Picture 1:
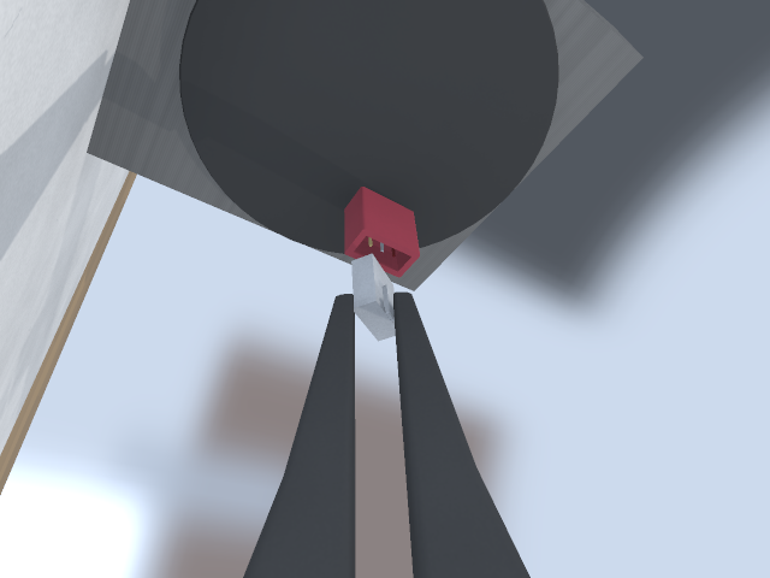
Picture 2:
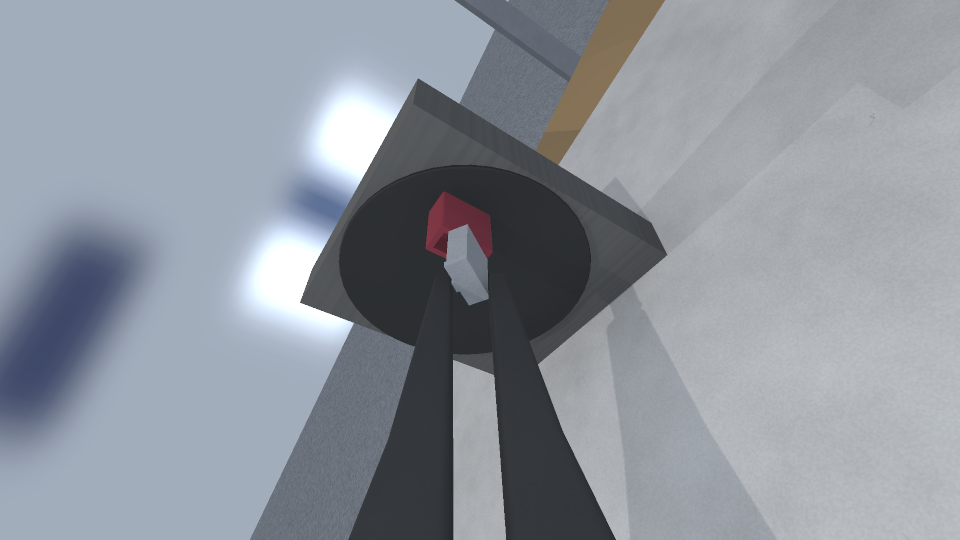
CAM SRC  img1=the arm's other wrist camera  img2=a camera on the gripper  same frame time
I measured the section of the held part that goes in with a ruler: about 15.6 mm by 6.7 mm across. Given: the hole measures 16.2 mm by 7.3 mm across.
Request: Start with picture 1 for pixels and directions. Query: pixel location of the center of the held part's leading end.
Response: (373, 272)
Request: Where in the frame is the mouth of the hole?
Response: (382, 254)
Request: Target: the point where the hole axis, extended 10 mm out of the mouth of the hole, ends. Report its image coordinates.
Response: (384, 278)
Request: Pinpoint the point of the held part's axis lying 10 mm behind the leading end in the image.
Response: (375, 297)
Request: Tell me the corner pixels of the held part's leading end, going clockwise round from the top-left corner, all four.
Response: (351, 260), (372, 252), (393, 284), (373, 290)
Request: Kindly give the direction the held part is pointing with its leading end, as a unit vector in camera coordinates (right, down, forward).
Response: [-0.08, -0.75, 0.65]
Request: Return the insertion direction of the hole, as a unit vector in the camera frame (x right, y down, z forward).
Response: [-0.06, -0.72, 0.69]
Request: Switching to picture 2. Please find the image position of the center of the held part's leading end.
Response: (468, 245)
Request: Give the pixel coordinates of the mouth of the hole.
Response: (459, 250)
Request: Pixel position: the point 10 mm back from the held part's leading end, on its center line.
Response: (468, 264)
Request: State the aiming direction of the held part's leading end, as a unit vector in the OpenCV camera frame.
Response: [-0.01, -0.64, 0.77]
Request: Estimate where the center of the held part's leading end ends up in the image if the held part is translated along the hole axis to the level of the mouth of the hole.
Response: (468, 239)
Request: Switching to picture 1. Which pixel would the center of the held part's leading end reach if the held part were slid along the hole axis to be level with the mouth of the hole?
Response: (372, 265)
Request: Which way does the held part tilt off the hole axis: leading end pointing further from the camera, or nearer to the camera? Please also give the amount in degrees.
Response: 3° nearer
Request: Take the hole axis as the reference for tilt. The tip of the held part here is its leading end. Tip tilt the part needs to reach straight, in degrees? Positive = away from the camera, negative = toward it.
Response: +3°
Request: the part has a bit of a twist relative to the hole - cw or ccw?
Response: cw
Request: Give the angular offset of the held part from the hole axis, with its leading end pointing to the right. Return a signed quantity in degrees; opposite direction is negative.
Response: -1
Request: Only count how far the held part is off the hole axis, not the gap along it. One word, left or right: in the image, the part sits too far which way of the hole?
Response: left
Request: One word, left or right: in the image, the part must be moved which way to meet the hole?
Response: right
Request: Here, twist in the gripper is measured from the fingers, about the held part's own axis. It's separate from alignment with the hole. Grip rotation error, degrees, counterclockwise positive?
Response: +24°
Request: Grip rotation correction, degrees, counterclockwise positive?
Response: -24°
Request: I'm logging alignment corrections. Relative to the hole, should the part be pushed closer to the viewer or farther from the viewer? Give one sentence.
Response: It should be pushed closer to the viewer.
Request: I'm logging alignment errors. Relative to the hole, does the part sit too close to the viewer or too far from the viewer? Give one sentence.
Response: It sits too far from the viewer.
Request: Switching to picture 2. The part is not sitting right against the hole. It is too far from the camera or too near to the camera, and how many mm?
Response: Too near to the camera, by 4.5 mm.
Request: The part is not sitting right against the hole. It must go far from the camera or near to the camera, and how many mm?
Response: Far from the camera, by 4.5 mm.
